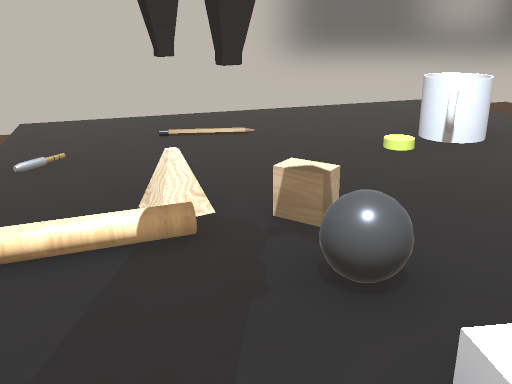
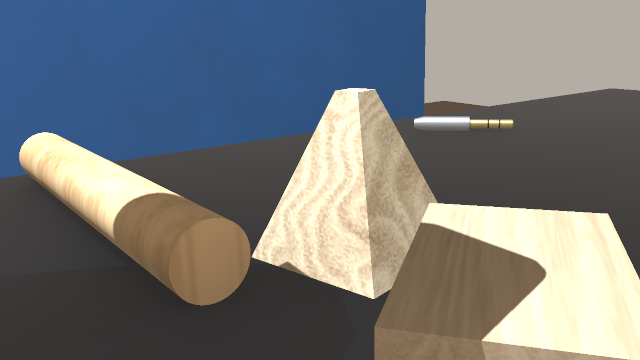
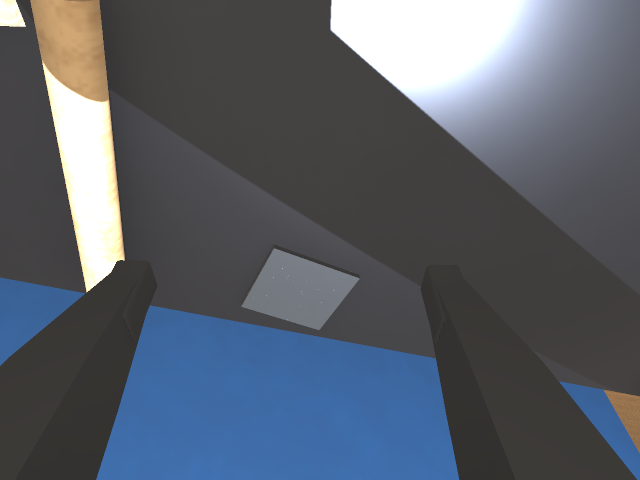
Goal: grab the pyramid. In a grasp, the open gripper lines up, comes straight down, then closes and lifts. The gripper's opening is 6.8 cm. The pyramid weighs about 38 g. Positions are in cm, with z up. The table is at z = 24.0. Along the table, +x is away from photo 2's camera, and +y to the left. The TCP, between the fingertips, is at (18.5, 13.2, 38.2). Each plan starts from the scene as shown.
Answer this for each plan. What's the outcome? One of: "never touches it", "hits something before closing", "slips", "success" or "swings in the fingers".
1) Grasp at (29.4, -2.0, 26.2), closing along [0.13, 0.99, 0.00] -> slips
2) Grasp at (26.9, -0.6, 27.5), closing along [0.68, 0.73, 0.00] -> success
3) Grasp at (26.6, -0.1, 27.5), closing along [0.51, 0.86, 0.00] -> success
